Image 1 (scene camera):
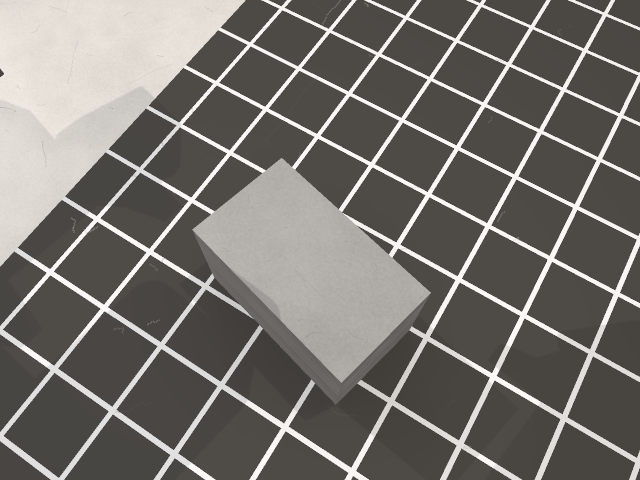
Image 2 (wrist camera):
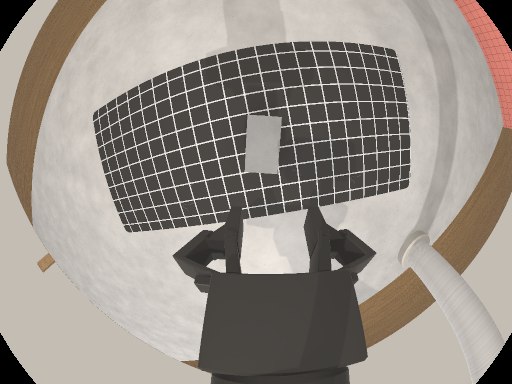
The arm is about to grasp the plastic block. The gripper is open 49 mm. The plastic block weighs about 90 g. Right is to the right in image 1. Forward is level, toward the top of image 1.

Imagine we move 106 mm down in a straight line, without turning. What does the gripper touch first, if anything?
Nothing
